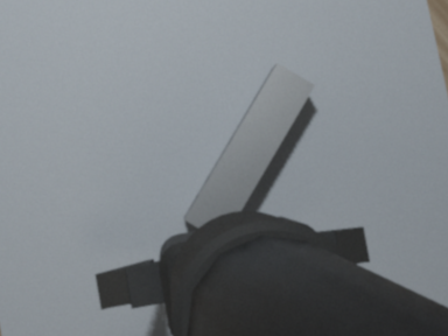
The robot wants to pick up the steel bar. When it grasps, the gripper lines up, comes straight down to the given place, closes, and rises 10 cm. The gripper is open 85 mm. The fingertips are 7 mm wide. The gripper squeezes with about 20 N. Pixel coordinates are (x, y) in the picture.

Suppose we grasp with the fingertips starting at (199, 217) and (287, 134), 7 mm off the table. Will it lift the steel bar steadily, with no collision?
No.
